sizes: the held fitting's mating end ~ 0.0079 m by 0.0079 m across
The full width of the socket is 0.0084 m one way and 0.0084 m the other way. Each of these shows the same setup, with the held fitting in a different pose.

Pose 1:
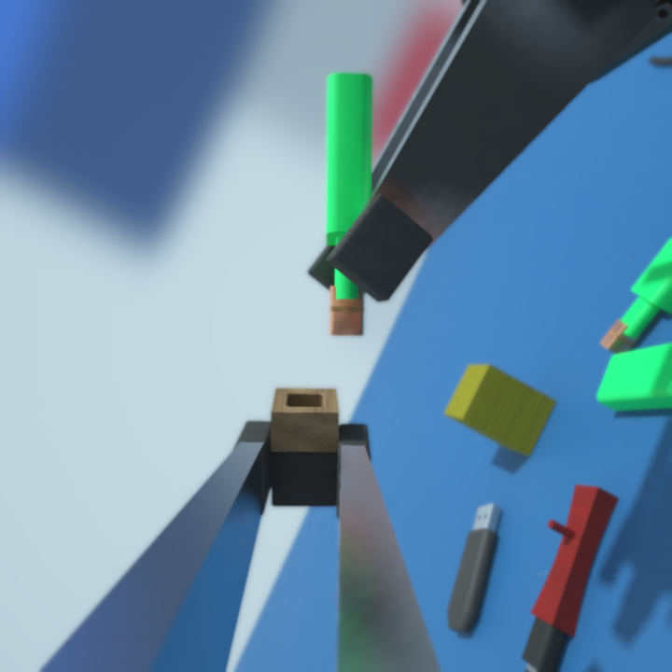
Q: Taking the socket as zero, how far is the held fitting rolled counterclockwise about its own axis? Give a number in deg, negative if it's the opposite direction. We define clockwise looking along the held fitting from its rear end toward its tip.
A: -1
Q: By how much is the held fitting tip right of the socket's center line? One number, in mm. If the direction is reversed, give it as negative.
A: 9.3
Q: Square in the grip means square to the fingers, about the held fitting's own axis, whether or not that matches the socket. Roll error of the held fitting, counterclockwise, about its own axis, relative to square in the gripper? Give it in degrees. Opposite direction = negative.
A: -11
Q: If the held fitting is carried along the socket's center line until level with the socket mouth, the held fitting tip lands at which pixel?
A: (344, 390)

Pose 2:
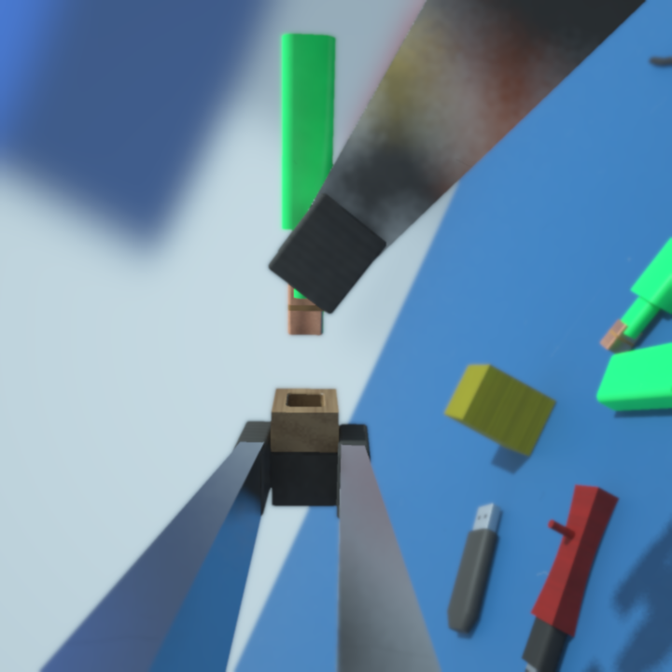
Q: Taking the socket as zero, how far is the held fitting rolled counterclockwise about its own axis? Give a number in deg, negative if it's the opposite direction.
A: 0
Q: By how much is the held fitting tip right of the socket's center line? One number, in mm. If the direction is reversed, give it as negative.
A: -0.2
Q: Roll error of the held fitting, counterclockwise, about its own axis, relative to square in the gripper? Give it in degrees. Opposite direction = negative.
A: 0
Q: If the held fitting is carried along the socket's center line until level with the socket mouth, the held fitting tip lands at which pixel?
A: (304, 399)

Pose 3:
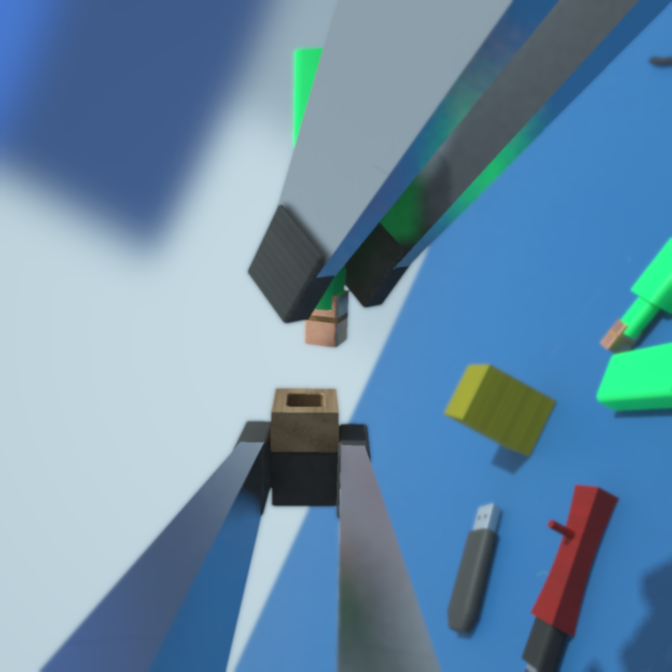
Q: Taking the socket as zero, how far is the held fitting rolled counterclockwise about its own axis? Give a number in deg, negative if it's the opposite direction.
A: -22
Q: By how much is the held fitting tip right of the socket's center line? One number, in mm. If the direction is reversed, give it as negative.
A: 4.5
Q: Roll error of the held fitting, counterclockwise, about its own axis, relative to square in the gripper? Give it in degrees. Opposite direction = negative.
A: 25
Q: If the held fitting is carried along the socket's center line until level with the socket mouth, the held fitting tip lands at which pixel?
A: (324, 400)

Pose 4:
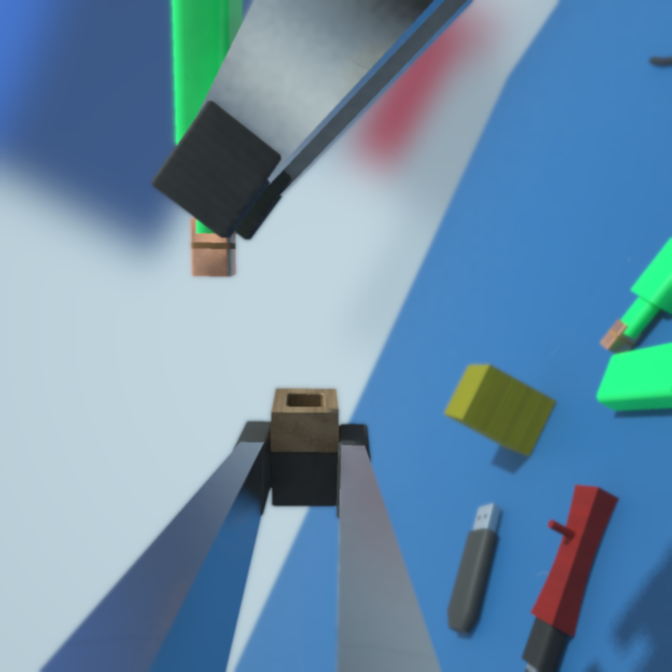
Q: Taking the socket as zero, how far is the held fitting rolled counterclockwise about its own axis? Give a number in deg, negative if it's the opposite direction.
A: -1
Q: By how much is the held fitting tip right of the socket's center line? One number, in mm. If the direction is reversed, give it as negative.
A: -19.5
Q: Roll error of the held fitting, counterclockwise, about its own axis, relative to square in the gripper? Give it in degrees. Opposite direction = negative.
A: 0
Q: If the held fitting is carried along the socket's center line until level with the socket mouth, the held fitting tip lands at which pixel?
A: (219, 408)

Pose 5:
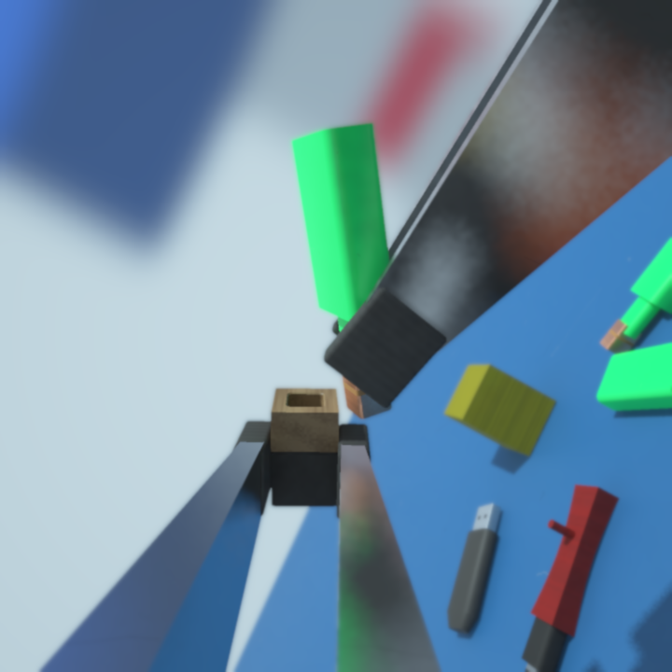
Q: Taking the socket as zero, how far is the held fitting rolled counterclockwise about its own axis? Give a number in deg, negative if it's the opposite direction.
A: 22
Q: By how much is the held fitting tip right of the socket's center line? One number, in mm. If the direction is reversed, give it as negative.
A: 14.5
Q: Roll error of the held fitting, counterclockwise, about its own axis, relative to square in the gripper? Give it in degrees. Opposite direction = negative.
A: 27
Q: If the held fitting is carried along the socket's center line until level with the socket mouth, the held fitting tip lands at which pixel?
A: (369, 412)

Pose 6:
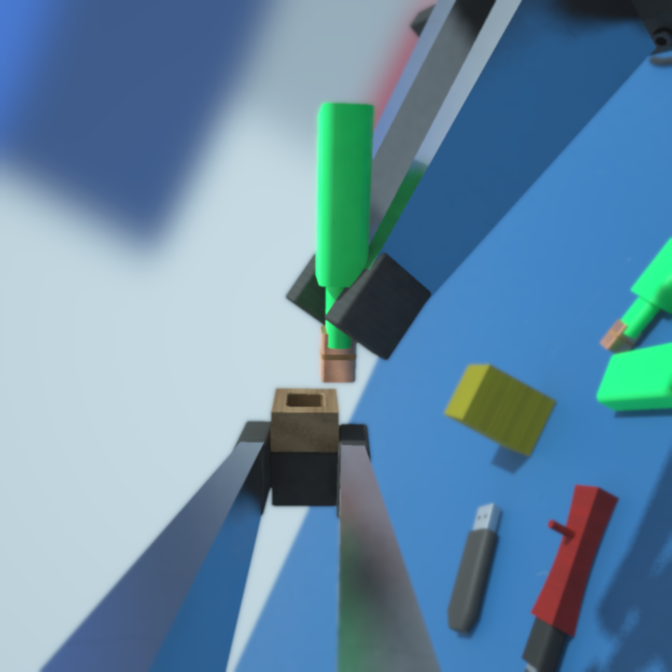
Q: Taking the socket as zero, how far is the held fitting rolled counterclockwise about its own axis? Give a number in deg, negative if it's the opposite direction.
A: 2
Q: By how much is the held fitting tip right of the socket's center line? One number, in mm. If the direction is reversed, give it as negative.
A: 7.2
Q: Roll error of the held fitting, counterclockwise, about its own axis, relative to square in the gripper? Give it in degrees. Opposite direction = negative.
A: -21
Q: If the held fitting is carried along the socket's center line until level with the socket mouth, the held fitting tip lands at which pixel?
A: (336, 398)

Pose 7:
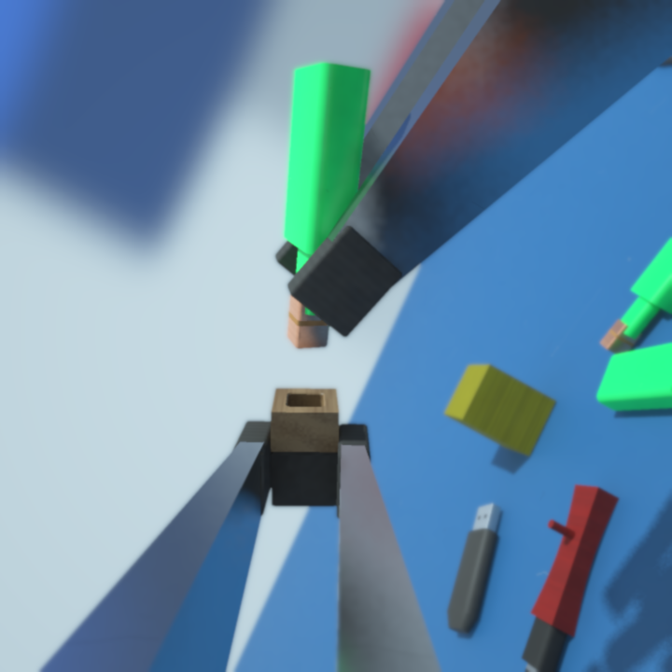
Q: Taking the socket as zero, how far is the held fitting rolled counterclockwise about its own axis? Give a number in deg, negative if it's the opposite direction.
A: 20
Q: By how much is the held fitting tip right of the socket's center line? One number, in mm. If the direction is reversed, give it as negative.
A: 0.1
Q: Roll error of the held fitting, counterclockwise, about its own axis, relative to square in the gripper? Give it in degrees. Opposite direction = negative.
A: 10
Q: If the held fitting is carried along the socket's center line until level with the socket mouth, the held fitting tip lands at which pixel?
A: (306, 393)

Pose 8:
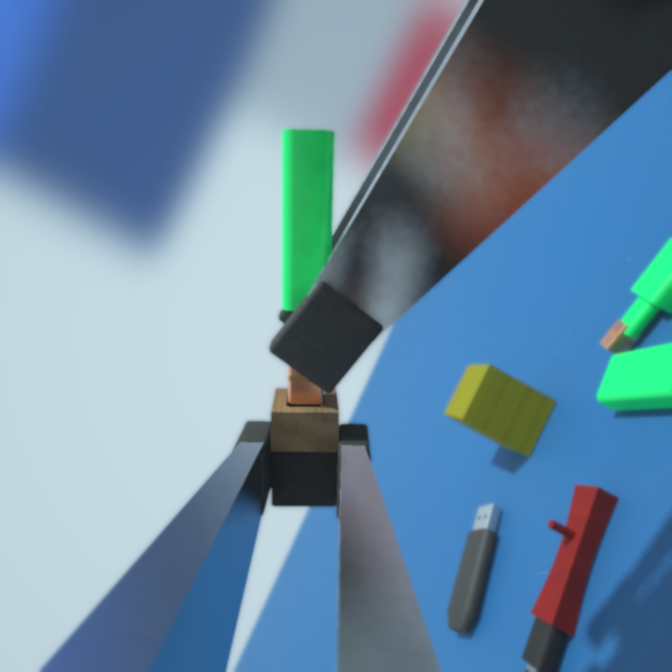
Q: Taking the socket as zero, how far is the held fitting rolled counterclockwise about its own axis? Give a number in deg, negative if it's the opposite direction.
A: 0
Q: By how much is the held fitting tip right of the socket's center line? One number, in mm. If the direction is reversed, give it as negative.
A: 0.0
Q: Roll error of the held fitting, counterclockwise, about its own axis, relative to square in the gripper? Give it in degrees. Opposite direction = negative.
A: 0
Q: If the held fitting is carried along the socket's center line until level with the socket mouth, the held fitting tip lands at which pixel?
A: (305, 399)
